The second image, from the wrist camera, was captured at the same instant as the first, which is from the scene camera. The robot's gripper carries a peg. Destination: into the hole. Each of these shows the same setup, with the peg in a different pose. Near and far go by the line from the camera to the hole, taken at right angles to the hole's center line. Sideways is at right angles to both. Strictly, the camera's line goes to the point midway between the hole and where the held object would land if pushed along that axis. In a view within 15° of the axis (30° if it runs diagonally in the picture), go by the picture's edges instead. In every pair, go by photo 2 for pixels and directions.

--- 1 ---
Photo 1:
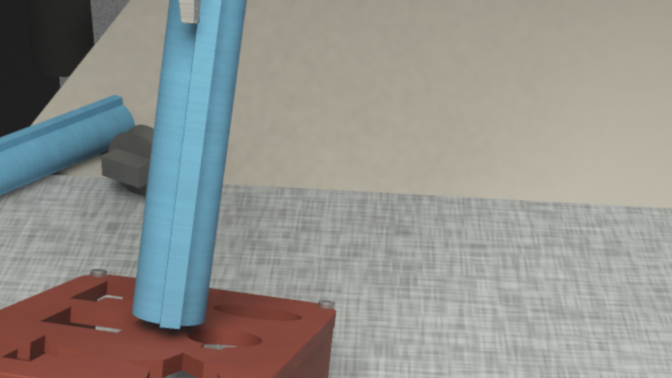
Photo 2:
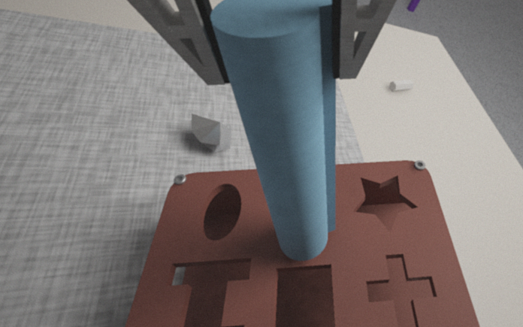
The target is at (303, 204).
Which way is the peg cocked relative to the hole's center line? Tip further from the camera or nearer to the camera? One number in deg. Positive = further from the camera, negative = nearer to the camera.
-3

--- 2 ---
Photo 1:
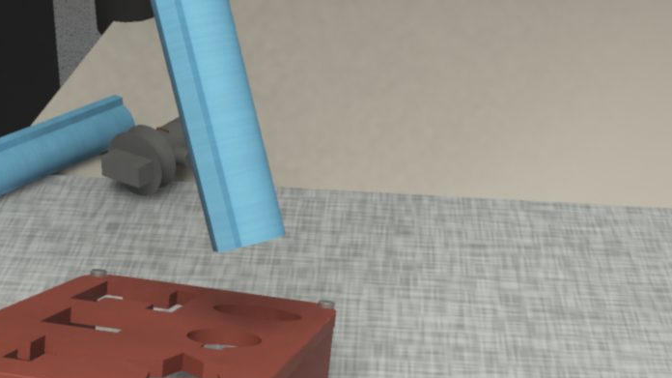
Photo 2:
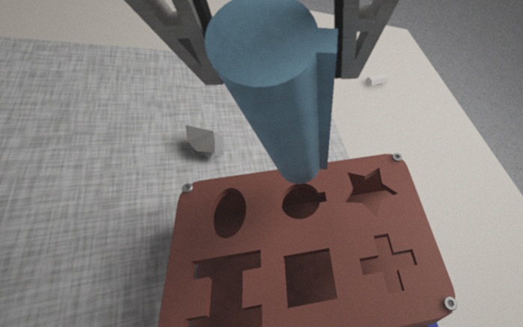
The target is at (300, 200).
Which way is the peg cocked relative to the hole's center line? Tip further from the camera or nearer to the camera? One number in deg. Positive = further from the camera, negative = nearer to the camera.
+20
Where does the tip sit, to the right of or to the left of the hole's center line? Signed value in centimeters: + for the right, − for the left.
+0.3

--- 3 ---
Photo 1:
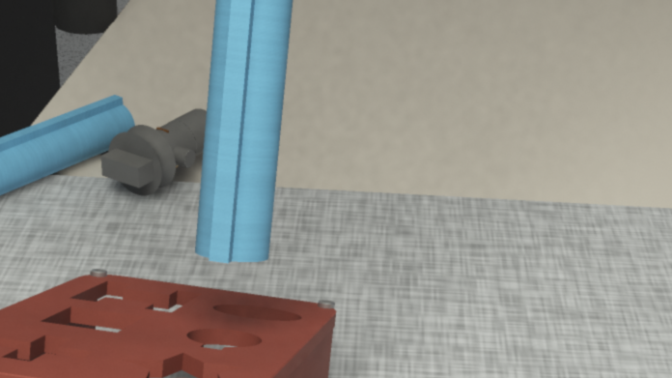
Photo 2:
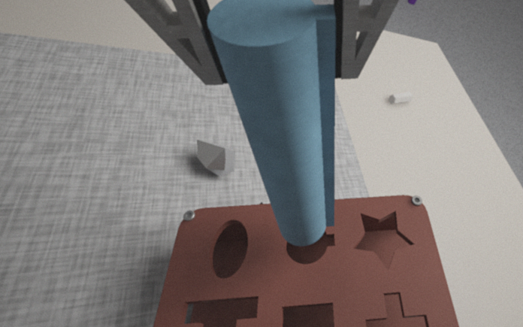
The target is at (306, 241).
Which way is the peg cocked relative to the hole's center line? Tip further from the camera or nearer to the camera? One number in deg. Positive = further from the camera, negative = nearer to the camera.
0
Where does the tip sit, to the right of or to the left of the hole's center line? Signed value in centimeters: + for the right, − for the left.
0.0

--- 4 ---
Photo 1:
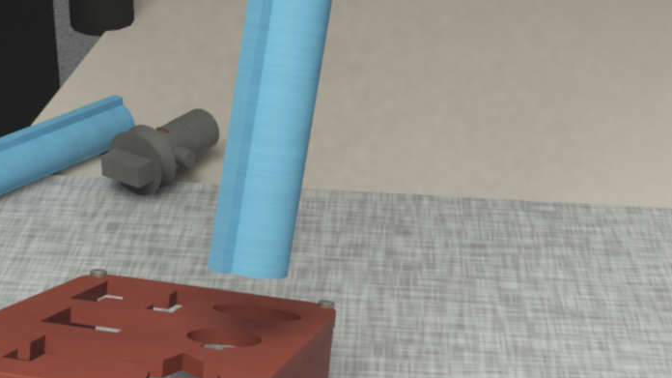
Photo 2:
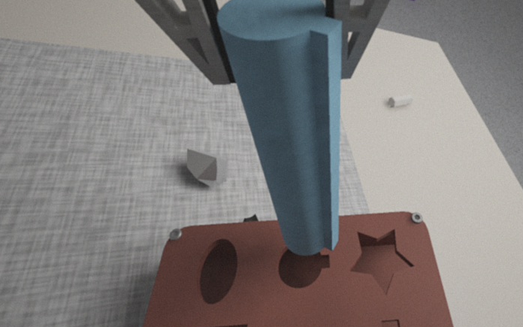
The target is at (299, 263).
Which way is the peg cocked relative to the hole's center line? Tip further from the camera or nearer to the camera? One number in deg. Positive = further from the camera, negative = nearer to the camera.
-4
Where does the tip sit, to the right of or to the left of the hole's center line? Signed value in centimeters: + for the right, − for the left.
+0.7

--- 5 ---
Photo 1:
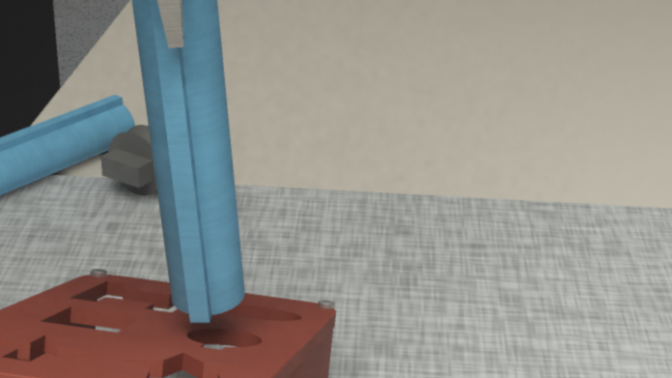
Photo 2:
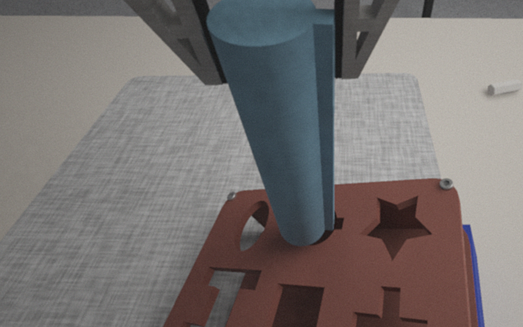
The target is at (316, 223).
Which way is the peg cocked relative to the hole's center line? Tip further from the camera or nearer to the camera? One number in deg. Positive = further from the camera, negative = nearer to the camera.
+21
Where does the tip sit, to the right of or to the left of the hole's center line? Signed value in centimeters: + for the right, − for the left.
-0.5

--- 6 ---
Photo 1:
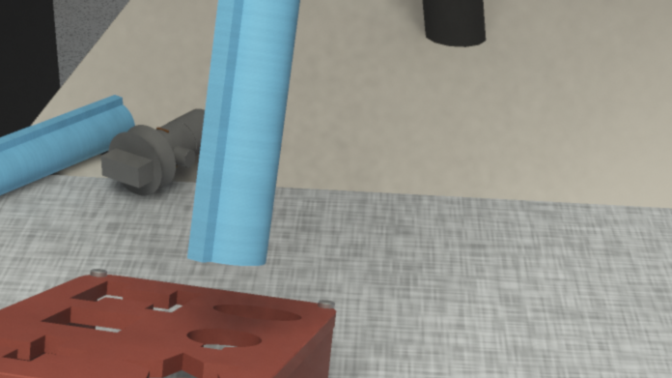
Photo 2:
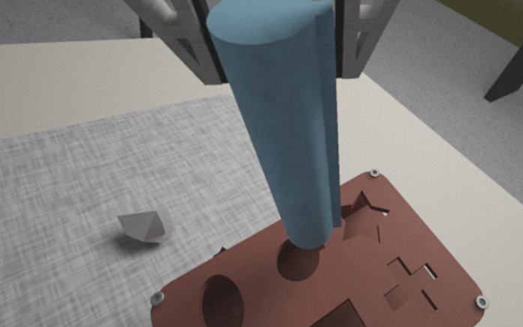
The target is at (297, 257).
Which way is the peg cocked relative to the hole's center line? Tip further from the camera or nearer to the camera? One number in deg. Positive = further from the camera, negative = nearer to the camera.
-1
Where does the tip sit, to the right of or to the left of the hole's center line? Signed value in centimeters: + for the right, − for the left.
+1.0
